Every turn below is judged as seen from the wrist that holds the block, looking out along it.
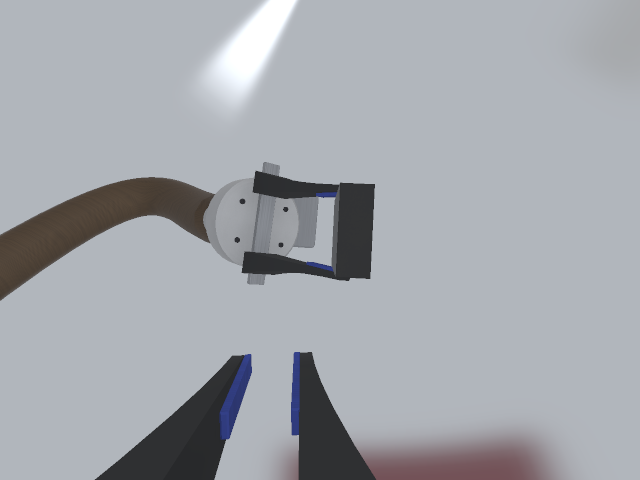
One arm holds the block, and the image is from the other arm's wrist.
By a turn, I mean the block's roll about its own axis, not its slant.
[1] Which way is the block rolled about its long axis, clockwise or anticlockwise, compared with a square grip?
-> Clockwise

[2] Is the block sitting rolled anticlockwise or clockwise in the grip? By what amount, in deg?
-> 5° clockwise
